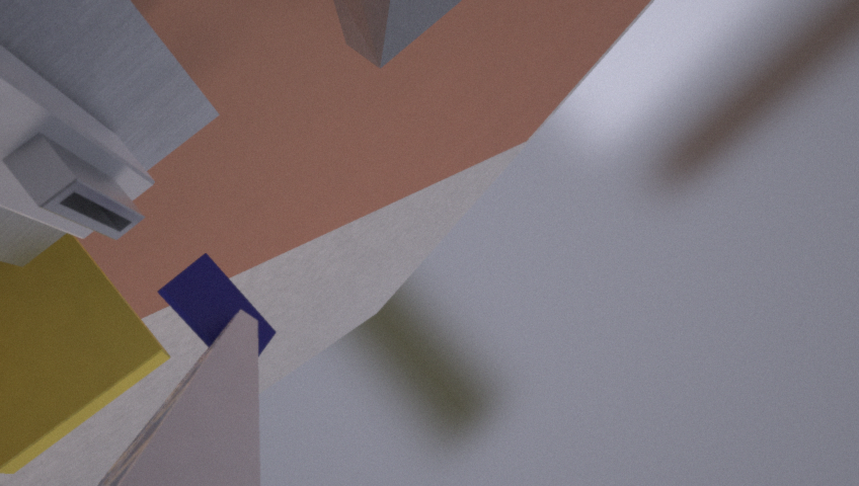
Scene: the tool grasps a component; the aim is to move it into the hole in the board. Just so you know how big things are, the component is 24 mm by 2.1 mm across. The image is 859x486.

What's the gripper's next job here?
Tilt the component's back end 3° to the left and 22° toward the viewer, pivoting on its leading end. Twist it 28° clockwise, as seen from its back end. Move the component 0.007 m to the left and 0.030 m toward the viewer. Then guide it straight in.

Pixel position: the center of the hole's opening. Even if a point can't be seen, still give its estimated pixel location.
(99, 213)

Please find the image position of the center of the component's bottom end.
(182, 270)

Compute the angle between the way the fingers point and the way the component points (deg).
81°

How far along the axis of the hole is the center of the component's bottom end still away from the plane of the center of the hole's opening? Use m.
0.011 m

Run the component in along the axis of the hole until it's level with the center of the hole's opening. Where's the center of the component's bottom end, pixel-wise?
(158, 241)
